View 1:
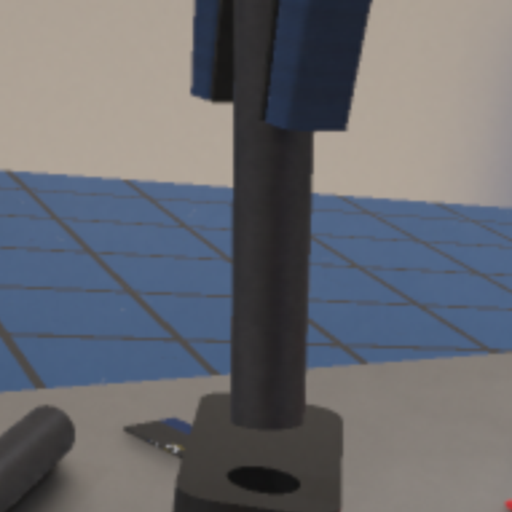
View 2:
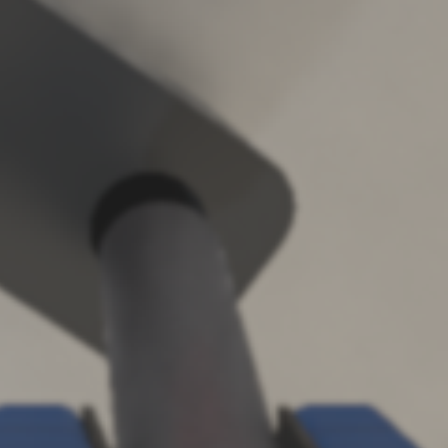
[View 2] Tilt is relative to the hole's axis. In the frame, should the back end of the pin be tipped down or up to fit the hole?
up
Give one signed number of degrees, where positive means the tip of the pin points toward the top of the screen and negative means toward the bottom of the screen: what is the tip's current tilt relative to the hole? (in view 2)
3
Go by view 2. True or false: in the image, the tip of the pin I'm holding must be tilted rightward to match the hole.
False
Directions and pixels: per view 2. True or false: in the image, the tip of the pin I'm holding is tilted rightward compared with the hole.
True
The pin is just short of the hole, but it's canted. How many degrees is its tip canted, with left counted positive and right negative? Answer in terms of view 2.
-7°
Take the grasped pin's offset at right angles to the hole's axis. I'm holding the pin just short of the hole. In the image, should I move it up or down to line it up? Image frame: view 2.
up
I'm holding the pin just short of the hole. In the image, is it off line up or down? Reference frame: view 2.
down
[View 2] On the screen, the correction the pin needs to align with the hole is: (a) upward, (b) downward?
(a) upward
